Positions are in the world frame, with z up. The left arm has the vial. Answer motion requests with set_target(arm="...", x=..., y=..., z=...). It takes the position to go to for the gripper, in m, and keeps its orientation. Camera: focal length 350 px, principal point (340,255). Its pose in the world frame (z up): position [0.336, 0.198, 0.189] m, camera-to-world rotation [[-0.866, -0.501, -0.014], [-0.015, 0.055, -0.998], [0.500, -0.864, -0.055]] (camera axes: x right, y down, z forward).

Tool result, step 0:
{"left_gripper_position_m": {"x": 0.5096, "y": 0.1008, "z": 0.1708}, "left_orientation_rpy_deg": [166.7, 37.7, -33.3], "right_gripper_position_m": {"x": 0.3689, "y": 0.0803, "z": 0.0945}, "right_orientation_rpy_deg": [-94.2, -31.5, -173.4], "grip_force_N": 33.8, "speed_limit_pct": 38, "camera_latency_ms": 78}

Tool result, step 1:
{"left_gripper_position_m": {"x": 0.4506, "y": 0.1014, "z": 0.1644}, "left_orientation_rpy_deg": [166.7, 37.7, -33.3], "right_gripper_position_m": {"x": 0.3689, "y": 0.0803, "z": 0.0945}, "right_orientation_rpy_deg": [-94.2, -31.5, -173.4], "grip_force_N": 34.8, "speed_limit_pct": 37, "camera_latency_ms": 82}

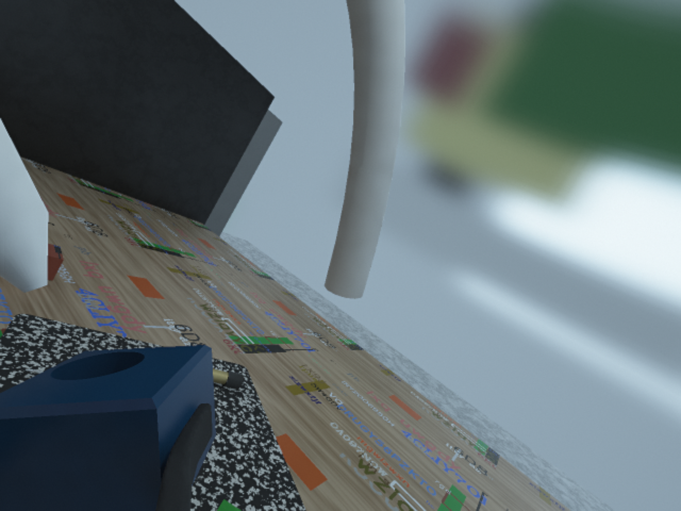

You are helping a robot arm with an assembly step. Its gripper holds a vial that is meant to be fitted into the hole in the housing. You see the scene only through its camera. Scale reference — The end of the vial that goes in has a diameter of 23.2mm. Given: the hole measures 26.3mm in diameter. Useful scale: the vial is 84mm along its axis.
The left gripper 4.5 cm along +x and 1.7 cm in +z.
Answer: set_target(arm="left", x=0.4956, y=0.1014, z=0.1814)
